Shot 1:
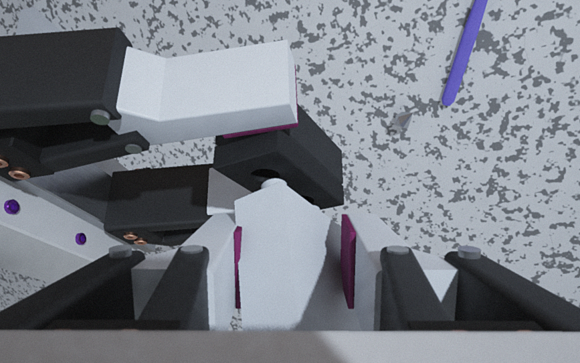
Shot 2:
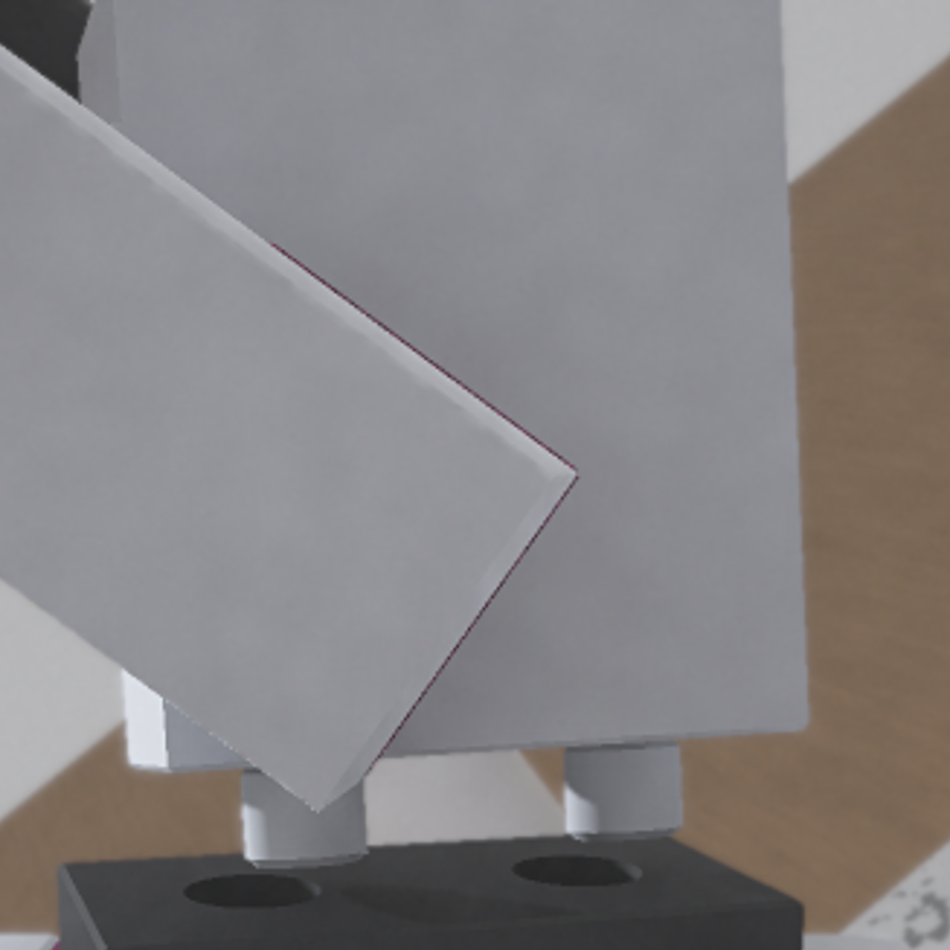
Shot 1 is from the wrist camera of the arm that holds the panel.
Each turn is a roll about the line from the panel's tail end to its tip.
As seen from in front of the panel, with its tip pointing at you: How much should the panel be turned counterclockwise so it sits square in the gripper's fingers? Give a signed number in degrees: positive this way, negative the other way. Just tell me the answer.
+30.3

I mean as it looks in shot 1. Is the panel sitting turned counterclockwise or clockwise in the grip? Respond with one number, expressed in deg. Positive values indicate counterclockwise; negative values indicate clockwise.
+30.3
